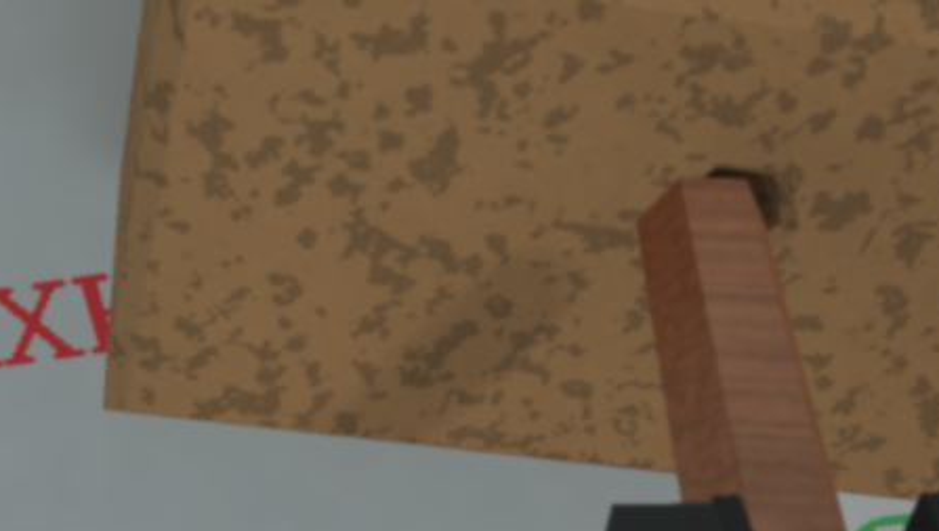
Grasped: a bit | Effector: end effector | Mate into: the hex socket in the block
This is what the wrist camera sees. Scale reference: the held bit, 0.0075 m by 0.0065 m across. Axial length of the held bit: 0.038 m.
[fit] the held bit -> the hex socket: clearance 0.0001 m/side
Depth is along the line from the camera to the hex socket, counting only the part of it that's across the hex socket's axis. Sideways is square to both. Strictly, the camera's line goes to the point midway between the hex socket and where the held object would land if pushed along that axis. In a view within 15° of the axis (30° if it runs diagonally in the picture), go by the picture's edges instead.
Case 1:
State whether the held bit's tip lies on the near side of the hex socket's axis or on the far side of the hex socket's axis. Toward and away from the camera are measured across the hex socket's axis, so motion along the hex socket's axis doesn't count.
Near side
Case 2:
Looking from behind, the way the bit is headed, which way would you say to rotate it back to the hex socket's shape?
Clockwise.
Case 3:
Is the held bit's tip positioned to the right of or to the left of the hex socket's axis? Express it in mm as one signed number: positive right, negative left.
-1
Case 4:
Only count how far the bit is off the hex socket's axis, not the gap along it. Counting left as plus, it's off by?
1 mm
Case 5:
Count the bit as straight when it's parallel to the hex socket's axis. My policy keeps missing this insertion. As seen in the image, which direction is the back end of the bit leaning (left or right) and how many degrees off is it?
Left, 5.1 degrees
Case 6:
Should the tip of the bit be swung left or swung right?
It should be swung left.
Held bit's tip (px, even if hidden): (699, 220)
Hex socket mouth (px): (727, 222)
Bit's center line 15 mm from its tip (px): (735, 386)
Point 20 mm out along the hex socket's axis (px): (815, 432)
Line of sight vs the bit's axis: 36.1 deg
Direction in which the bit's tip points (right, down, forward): [0.13, -0.70, 0.70]
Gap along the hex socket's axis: 7 mm
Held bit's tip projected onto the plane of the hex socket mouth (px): (672, 153)
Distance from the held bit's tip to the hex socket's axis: 7 mm
